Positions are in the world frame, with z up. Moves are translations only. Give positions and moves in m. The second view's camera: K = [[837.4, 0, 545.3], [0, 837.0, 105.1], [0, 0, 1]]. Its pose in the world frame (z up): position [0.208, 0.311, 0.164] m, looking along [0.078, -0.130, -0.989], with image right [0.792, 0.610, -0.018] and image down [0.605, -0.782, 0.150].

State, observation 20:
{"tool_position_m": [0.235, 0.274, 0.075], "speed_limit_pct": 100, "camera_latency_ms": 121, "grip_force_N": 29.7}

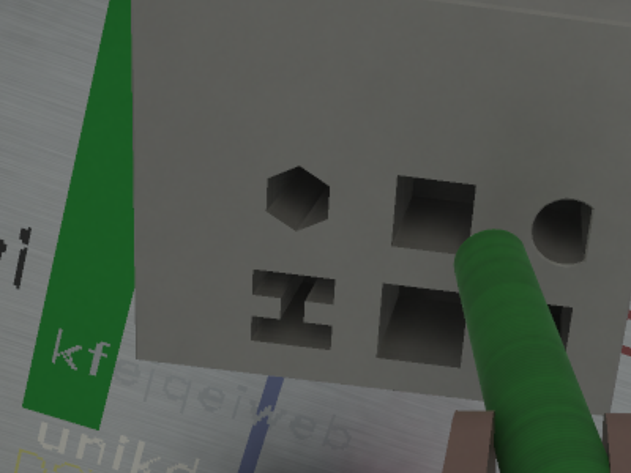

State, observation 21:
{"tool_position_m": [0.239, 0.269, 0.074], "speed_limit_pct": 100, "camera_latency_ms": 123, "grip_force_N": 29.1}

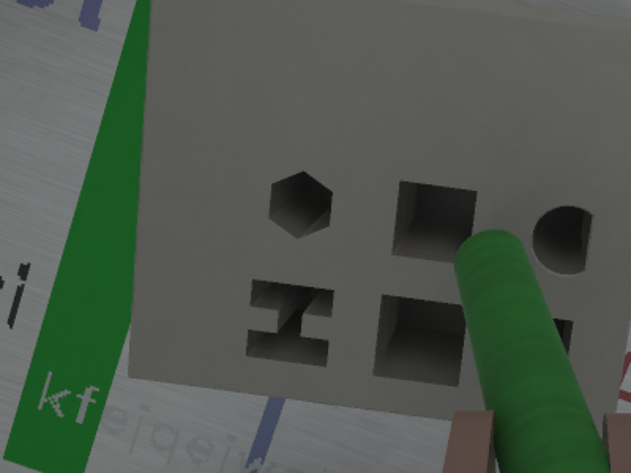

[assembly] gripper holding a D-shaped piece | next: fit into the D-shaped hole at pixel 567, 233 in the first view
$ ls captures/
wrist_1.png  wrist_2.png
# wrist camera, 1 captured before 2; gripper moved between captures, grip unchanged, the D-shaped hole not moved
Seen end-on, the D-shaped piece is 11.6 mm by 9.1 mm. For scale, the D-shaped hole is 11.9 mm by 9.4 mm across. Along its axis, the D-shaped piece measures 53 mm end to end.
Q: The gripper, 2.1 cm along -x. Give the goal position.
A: [0.218, 0.269, 0.074]

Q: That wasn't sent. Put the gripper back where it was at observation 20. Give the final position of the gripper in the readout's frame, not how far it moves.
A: [0.235, 0.274, 0.075]
